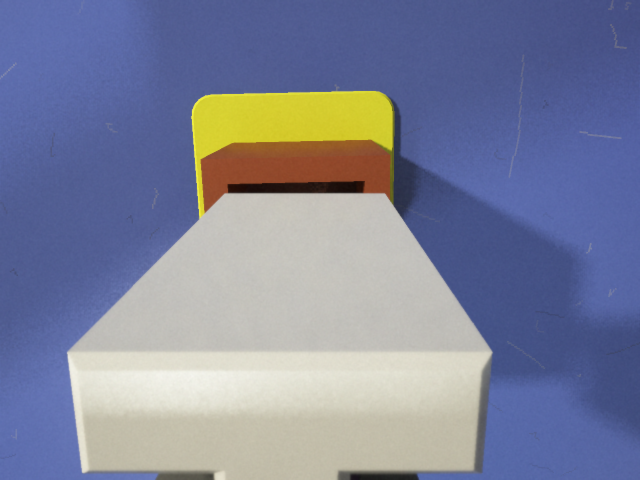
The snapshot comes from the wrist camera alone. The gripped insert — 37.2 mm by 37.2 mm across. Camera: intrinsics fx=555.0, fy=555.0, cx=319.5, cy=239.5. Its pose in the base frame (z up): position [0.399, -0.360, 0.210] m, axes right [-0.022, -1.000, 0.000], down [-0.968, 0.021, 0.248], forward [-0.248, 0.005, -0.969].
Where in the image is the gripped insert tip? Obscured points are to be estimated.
[305, 268]
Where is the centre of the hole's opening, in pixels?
[298, 248]
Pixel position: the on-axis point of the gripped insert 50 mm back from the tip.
[297, 364]
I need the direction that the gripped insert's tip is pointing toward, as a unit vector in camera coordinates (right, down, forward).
[0.00, -0.25, 0.97]
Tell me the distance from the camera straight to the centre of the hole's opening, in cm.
15.6 cm
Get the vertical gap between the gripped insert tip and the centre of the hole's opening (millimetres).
22.0 mm
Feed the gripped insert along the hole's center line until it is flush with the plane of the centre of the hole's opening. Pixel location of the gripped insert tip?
[307, 245]
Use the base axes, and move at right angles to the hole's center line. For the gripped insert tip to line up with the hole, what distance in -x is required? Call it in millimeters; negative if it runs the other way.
1.0
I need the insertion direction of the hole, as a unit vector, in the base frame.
[0.00, 0.00, -1.00]
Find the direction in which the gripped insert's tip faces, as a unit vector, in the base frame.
[0.00, 0.00, -1.00]
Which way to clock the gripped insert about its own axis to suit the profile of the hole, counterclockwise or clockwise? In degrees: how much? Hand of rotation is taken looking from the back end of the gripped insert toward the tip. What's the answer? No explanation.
Counterclockwise, 1°
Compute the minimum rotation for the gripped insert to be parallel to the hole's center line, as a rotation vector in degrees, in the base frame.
[0, 0, 0]
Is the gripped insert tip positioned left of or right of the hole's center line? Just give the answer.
Right
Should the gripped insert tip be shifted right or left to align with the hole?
Left
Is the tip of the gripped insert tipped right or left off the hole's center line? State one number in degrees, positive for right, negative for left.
0
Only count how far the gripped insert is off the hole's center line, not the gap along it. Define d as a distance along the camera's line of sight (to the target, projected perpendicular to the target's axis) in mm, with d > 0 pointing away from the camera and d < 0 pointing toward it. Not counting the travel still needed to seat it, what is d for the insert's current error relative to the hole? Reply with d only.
-1.3
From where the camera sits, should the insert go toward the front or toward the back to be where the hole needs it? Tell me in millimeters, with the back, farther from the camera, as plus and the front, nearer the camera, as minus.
+1.3 mm
